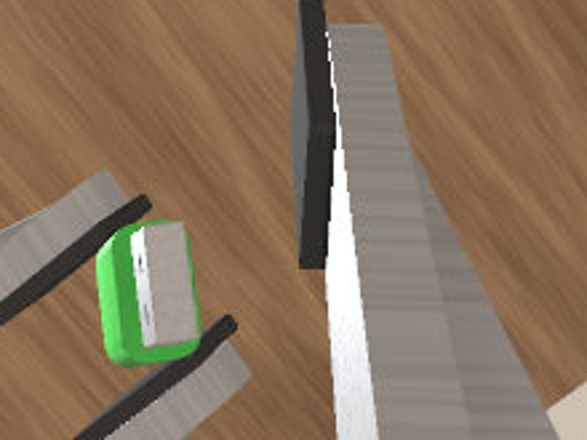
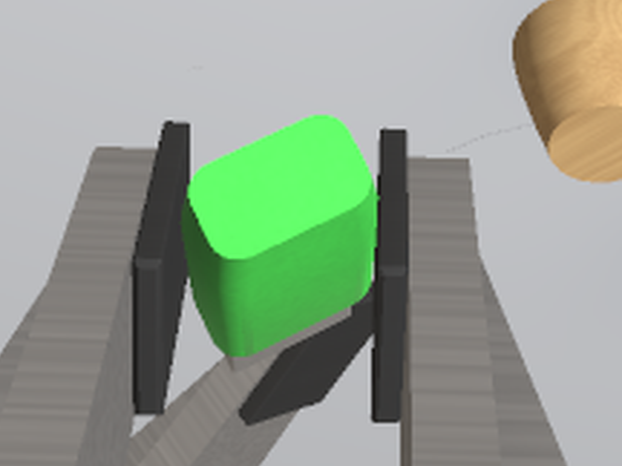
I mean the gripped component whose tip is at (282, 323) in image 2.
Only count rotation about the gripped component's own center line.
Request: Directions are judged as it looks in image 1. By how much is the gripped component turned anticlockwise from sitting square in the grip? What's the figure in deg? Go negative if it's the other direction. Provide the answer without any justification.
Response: -28.8
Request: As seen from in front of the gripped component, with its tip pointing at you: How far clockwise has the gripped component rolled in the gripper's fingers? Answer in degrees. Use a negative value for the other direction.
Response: +28.8
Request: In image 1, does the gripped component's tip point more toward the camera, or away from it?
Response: Toward
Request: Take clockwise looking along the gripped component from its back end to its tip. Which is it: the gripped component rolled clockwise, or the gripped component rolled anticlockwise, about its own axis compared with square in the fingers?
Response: Anticlockwise
